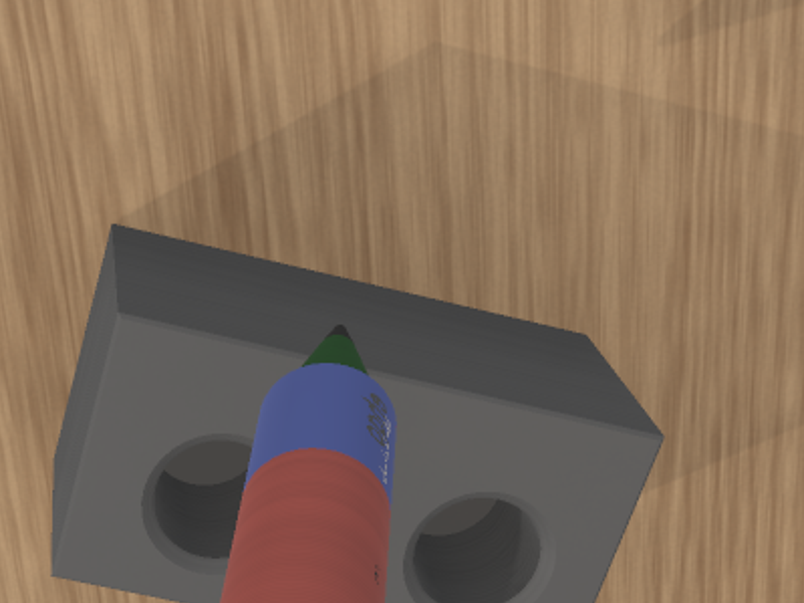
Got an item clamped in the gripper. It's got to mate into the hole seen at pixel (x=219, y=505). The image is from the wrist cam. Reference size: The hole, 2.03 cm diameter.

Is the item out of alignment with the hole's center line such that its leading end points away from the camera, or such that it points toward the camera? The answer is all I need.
toward
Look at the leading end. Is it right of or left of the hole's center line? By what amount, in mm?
right, 24.2 mm
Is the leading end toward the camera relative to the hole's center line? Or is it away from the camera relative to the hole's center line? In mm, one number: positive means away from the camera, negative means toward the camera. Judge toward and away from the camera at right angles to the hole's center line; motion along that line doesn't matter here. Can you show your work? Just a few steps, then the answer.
Leading end at (340, 330), hole at (219, 505)
Gap along the axis ≈ 2.5 mm
Pushed straight in, it lands at (337, 324)
Its miss has a component of 142.5 px toward the camera
Scale that way ≈ 6.11 px/mm
Offset = 142.5 / 6.11 = 23.3 mm
Final answer: -23.3
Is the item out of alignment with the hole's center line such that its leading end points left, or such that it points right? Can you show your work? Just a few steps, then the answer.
Leading end at (340, 330)
50 mm back along its center line: (316, 503)
If it were straight, that would be at (397, 471)
The difference has a component of 85.5 px left
At about 8.35 px/mm, that's 85.5 / 8.35 = 10.2 mm
Its back end leans asin(10.2 / 50) = 12° that way, so its leading end points right
Final answer: right
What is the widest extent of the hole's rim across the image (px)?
131 px
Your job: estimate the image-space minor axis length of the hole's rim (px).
117 px
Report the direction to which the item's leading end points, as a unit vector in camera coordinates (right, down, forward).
[0.16, -0.54, 0.83]
